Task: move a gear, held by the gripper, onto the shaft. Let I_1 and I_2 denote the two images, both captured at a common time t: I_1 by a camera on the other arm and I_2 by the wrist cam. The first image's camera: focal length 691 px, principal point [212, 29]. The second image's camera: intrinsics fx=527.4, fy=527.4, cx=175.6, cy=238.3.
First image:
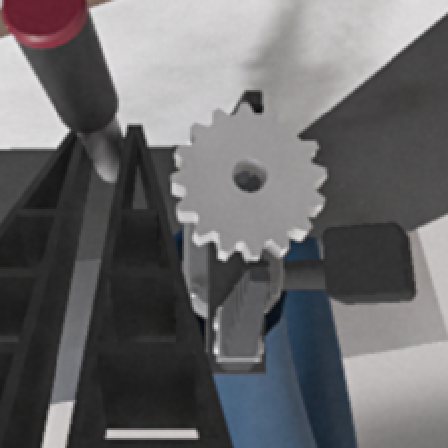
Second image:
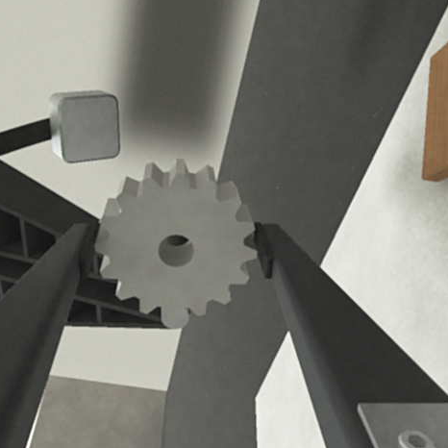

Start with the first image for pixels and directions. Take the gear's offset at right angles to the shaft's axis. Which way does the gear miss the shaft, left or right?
right
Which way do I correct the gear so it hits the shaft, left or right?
left
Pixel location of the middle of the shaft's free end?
[114, 164]
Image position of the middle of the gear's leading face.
[249, 175]
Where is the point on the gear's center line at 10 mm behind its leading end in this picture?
[246, 185]
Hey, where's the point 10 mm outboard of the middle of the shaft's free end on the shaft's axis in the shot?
[119, 175]
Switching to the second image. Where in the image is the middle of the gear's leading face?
[176, 231]
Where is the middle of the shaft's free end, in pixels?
[175, 317]
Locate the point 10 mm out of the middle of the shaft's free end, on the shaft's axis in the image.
[175, 334]
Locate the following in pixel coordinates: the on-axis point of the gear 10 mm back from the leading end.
[176, 247]
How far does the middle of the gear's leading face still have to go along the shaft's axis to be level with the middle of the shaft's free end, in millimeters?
10.9 mm
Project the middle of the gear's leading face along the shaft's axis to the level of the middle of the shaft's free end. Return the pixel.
[175, 217]
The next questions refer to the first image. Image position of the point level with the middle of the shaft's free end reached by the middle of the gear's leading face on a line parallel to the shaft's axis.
[251, 163]
